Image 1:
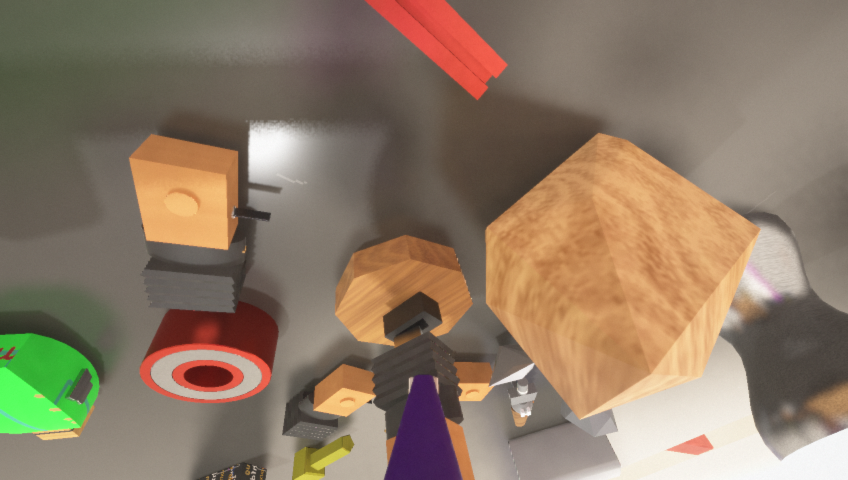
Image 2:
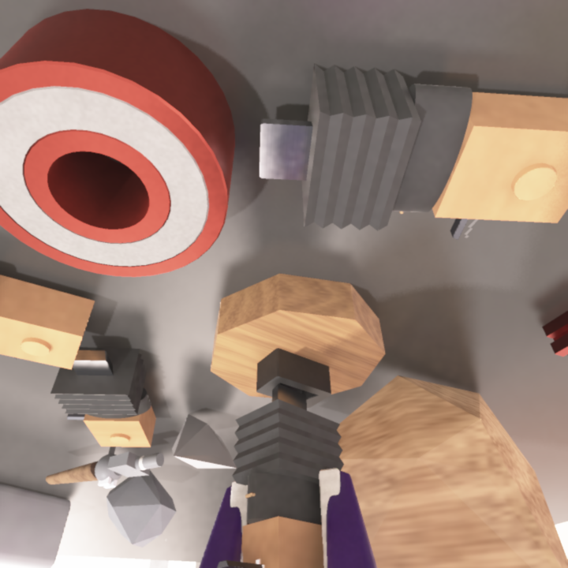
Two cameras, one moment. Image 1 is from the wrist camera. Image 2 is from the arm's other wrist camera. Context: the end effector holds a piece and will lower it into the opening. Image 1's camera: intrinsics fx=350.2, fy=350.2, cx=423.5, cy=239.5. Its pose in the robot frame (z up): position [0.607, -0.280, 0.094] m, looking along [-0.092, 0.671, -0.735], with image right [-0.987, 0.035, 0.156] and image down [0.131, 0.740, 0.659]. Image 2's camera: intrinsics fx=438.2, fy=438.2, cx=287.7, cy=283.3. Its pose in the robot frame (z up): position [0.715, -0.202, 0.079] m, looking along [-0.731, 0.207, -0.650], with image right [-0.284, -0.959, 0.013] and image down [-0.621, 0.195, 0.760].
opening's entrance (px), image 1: (413, 329)
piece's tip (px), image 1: (408, 333)
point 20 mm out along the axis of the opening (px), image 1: (422, 383)
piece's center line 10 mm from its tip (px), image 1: (412, 358)
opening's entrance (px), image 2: (294, 393)
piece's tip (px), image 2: (287, 391)
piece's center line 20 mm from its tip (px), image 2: (289, 464)
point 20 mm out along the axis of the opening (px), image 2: (295, 464)
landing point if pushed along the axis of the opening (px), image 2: (287, 390)
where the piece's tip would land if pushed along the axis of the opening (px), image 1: (408, 332)

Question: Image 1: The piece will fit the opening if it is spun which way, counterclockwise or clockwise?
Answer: counterclockwise

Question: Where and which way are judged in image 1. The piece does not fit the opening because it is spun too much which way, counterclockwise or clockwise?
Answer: clockwise

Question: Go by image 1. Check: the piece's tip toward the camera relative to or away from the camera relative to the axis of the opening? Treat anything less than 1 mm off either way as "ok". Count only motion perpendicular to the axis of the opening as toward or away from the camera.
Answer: away

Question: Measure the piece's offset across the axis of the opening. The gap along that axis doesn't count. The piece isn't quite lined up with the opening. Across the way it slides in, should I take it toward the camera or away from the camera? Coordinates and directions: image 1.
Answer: toward

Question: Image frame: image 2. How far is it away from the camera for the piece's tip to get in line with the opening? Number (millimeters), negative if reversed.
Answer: 1.4

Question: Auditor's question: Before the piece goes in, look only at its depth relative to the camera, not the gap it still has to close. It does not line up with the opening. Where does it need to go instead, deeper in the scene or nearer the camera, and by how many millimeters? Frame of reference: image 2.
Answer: Deeper in the scene, 1.4 mm
